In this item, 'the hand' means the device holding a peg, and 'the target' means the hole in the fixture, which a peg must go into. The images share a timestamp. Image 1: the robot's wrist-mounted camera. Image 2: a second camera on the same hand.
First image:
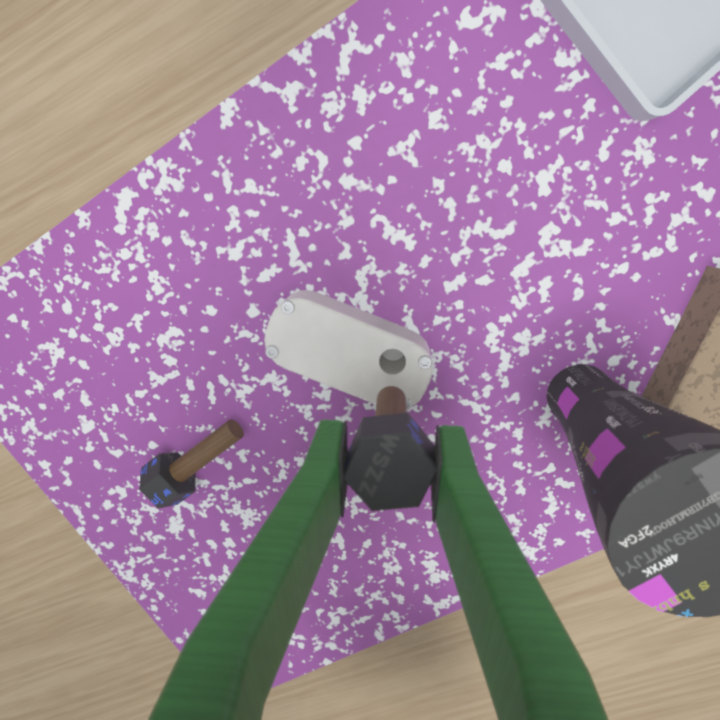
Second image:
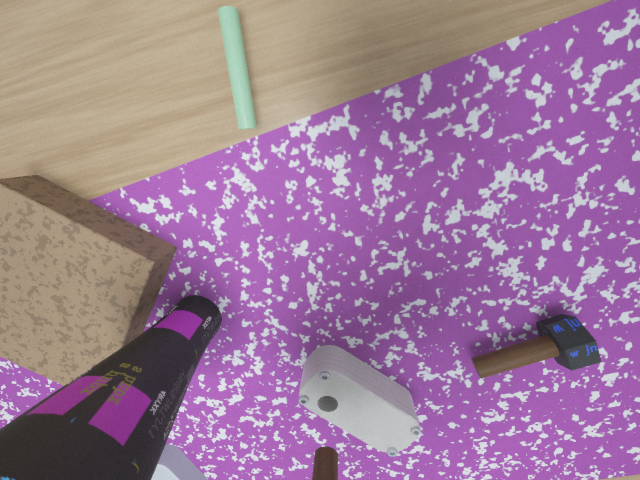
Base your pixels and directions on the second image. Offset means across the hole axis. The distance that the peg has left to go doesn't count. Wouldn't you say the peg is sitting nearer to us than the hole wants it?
Yes

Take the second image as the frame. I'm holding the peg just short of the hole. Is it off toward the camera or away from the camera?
It's off toward the camera.
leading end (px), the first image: (391, 399)
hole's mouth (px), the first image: (392, 361)
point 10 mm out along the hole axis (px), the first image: (392, 369)
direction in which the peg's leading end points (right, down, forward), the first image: [0.07, -0.30, 0.95]
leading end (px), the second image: (326, 455)
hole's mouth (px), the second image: (327, 404)
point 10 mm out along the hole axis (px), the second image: (326, 420)
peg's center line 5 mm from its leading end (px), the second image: (325, 466)
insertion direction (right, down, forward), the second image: [0.08, -0.31, 0.95]
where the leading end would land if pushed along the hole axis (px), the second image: (329, 397)
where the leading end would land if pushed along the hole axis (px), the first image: (392, 372)
